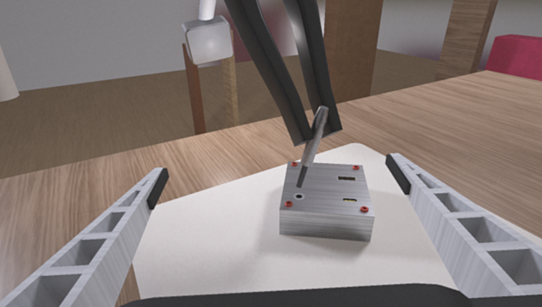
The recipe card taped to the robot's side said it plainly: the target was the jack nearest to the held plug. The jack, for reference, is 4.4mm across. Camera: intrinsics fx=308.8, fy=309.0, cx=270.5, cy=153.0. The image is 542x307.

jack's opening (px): (299, 196)
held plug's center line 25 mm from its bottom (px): (309, 153)
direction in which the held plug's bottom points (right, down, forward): [-0.22, 0.86, 0.47]
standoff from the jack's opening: 0.0080 m
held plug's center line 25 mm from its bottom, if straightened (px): (299, 152)
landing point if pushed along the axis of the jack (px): (298, 197)

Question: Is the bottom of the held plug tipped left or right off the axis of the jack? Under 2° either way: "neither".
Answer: left

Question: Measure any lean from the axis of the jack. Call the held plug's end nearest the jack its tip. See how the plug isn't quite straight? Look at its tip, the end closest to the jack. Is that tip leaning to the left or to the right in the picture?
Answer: Left
